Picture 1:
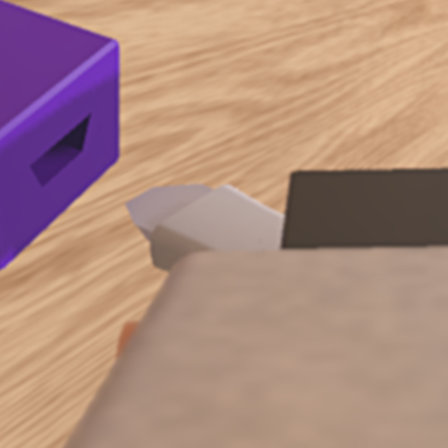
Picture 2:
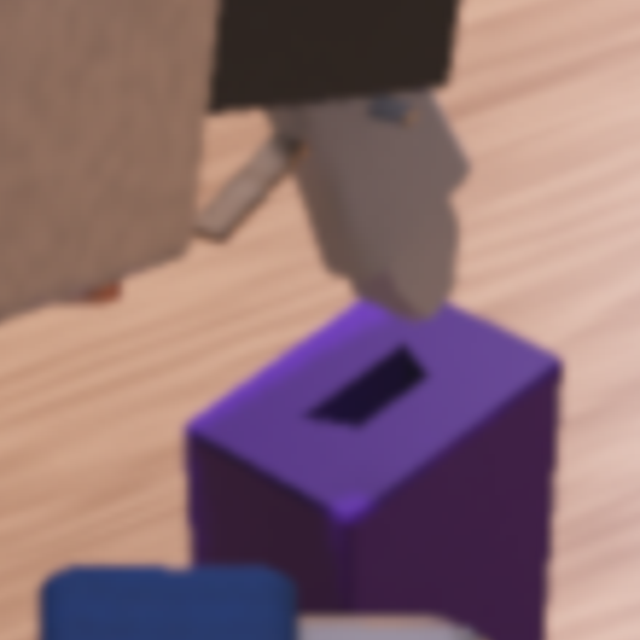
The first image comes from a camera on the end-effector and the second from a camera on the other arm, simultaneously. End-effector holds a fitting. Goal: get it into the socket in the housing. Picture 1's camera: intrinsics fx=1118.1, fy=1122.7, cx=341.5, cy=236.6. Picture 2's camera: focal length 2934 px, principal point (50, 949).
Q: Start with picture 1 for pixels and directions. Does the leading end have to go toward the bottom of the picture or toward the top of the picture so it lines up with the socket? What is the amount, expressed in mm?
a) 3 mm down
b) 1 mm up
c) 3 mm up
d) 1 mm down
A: b
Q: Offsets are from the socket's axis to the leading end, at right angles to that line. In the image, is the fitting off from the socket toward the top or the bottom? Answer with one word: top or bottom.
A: bottom
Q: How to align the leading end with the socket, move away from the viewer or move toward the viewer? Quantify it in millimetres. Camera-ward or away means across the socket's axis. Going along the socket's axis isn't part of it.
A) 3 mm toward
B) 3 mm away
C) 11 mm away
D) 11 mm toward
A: A
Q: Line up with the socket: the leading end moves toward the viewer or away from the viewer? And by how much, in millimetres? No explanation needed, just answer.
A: Toward, 3 mm
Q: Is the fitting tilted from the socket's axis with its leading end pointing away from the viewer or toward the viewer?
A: Away
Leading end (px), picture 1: (139, 200)
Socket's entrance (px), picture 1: (62, 153)
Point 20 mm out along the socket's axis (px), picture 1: (260, 229)
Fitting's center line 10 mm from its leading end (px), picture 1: (216, 236)
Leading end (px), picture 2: (435, 304)
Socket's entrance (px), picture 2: (373, 390)
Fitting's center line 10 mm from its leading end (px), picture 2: (381, 177)
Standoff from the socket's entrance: 7 mm
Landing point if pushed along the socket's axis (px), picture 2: (433, 400)
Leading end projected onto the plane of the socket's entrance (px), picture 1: (73, 174)
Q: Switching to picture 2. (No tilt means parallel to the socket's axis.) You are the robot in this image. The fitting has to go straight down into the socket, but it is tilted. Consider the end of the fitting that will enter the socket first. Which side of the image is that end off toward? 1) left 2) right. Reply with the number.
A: 2
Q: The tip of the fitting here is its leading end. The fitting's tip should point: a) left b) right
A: a
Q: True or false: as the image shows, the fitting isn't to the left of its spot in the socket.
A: True
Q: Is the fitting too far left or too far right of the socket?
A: right
